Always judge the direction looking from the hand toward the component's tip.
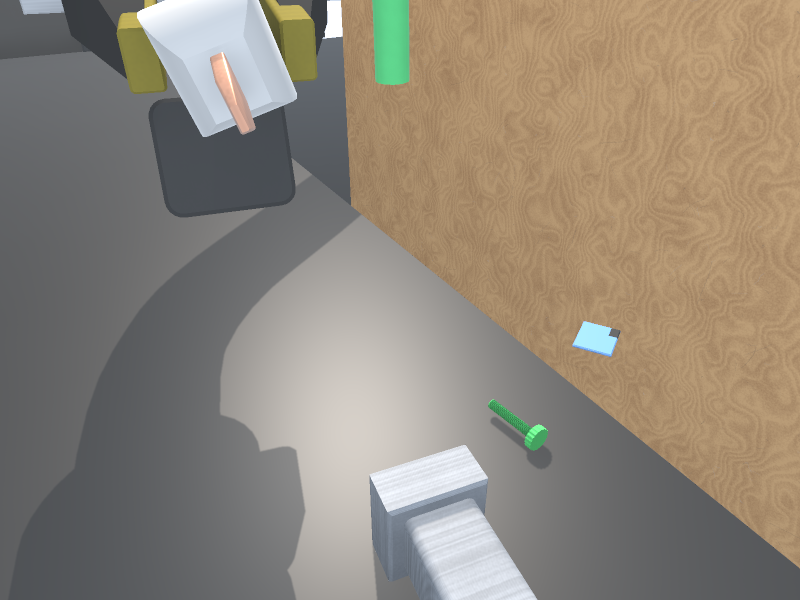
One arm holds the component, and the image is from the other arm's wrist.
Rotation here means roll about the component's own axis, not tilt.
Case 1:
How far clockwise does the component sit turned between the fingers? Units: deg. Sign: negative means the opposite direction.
18
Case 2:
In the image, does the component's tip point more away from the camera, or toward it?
Toward
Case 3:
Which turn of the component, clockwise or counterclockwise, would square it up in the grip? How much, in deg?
Counterclockwise, 18 deg
